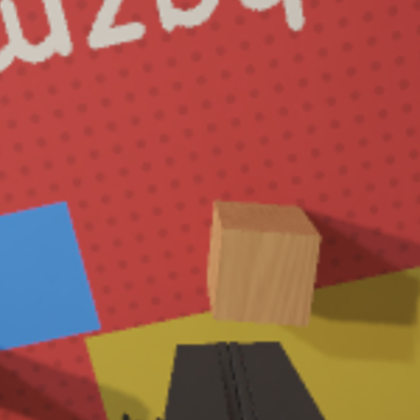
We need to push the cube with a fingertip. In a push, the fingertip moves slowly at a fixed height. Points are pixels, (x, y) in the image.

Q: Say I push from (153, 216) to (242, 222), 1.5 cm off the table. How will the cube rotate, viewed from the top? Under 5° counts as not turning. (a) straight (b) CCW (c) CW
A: c
